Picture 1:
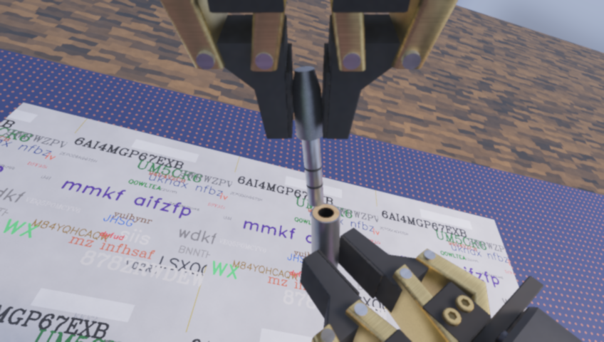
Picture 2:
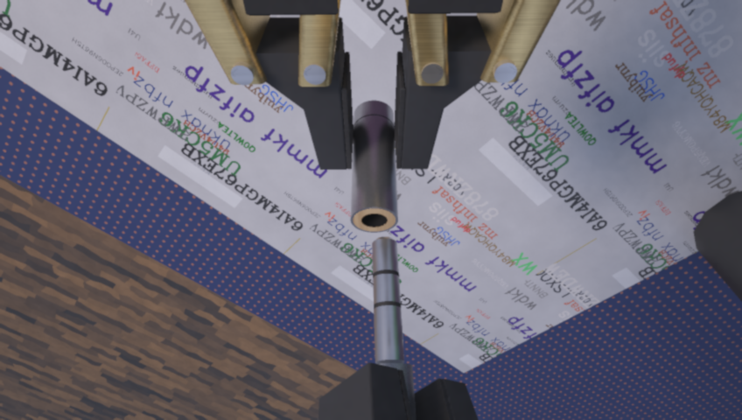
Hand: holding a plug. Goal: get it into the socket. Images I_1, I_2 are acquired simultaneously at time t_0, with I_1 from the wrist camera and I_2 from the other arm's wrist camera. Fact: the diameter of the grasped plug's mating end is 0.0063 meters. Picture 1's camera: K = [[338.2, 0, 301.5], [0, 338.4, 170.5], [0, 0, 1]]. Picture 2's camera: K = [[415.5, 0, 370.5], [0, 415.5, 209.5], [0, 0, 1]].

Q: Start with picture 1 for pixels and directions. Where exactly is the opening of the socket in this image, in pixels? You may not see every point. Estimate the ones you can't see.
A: (325, 212)
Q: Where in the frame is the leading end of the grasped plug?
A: (316, 203)
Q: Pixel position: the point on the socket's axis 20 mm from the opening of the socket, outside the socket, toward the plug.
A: (326, 170)
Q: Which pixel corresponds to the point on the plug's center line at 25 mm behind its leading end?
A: (311, 147)
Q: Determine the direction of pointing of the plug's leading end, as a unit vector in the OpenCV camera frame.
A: [0.09, 0.86, 0.51]
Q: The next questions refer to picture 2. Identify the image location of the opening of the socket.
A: (374, 220)
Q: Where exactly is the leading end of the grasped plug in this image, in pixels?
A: (384, 240)
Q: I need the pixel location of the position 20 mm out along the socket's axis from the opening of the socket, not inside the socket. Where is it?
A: (374, 296)
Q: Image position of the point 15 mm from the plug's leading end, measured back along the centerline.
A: (387, 298)
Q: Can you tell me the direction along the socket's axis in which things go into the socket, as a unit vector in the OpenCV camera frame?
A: [0.00, -0.83, 0.56]
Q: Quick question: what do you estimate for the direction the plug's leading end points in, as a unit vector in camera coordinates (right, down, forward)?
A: [-0.03, -0.88, 0.48]
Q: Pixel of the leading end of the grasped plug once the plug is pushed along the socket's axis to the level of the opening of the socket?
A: (384, 226)
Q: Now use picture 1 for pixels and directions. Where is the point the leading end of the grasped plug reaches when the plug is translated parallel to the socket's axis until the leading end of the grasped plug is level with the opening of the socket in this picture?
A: (316, 211)
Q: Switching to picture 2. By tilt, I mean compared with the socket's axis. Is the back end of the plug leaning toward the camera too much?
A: No
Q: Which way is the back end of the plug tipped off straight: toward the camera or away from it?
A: The back end is tipped away from the camera.
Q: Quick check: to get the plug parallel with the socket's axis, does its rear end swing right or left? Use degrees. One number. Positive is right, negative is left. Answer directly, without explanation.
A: -1
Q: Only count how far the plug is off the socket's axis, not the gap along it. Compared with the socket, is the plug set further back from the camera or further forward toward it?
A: Further back
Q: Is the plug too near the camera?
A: No
